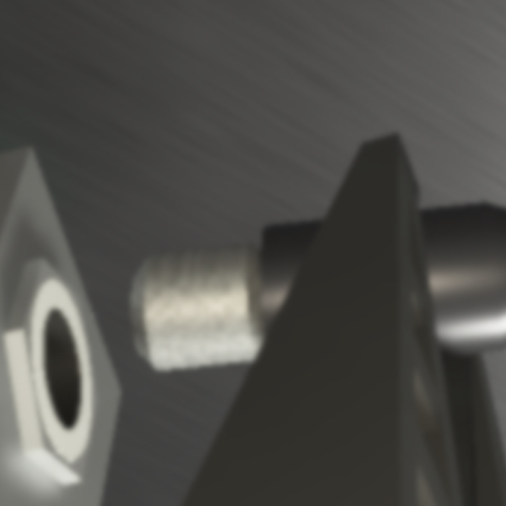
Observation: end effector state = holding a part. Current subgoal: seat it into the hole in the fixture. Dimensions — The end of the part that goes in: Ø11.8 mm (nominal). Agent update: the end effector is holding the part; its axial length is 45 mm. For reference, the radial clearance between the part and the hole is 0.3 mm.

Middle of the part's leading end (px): (139, 312)
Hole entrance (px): (62, 368)
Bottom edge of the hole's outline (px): (70, 430)
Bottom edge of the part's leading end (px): (141, 353)
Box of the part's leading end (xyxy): [131, 272, 147, 353]
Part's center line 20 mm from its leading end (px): (327, 292)
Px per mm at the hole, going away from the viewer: 3.1
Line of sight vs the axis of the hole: 72°
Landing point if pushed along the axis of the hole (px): (65, 328)

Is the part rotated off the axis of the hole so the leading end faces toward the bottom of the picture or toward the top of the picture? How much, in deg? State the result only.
6° up

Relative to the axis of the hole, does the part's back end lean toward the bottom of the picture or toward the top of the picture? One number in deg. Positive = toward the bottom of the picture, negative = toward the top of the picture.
6

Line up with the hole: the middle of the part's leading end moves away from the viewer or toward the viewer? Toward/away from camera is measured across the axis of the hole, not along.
Toward

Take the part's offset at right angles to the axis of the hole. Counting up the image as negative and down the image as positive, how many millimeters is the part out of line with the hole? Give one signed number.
-3.8 mm
